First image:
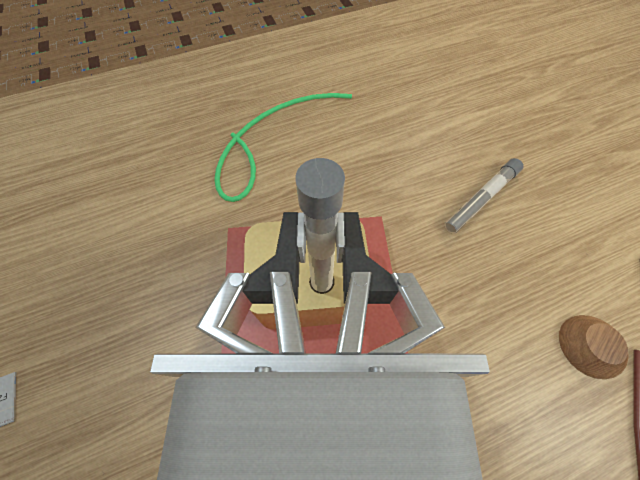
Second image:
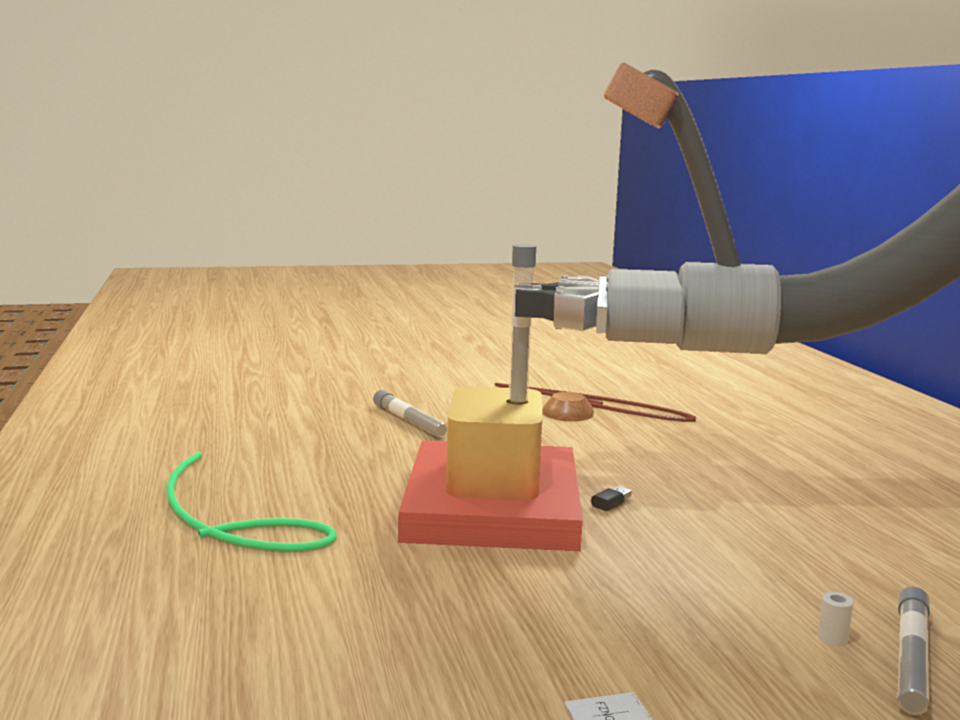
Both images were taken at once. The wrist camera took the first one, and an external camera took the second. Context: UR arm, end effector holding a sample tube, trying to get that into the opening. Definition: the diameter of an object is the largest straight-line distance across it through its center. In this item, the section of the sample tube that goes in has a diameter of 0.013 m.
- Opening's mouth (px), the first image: (321, 281)
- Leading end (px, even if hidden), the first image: (321, 282)
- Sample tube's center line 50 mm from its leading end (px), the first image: (321, 248)
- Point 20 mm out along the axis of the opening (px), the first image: (321, 270)
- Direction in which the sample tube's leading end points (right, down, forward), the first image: [0.00, 0.45, 0.89]
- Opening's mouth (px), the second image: (517, 401)
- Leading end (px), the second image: (518, 400)
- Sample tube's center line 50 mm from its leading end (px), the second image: (521, 327)
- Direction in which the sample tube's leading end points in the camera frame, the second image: [-0.03, 0.97, 0.26]
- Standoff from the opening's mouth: 1 mm
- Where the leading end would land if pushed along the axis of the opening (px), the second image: (518, 401)
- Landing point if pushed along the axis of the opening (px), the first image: (321, 282)

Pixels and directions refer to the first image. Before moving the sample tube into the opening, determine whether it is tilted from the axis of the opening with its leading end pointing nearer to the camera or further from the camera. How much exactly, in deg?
0°
